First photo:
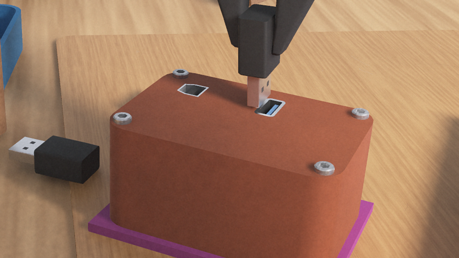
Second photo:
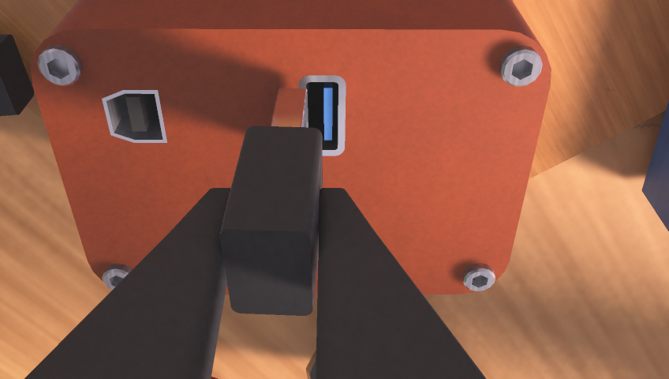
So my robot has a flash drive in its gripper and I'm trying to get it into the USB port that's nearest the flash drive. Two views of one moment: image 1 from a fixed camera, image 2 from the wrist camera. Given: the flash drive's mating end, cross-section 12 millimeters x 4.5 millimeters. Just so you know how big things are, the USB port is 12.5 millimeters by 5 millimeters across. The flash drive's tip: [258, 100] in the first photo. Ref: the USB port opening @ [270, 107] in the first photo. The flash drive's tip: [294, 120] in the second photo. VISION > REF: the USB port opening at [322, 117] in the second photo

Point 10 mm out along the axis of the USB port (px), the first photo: [272, 81]

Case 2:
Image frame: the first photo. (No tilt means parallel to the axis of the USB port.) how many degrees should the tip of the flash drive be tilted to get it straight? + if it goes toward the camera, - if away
+3°
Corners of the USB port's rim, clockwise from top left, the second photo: [306, 82], [338, 82], [337, 149], [307, 149]

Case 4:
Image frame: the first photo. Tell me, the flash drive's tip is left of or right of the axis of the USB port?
Left

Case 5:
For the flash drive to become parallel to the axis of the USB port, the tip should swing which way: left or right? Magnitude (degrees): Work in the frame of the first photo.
4 degrees left

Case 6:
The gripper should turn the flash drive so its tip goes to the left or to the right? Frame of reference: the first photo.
So the tip goes to the left.
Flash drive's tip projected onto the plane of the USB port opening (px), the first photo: [258, 104]
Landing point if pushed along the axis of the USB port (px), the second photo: [294, 115]

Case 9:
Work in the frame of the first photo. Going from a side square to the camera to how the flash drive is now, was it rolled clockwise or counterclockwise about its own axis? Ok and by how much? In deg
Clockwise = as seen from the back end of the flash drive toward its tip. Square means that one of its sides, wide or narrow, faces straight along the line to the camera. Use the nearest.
20 degrees clockwise
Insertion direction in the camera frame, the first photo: [-0.06, 0.90, 0.44]
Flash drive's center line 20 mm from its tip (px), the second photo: [280, 205]

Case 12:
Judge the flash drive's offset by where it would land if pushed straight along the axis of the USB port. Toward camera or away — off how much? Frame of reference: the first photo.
1.8 mm away from the camera.

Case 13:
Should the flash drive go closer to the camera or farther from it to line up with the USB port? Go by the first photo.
Closer
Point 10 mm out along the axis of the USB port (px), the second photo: [322, 151]
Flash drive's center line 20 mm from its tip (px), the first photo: [259, 47]

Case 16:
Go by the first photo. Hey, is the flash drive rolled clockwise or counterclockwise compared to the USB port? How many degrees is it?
0 degrees
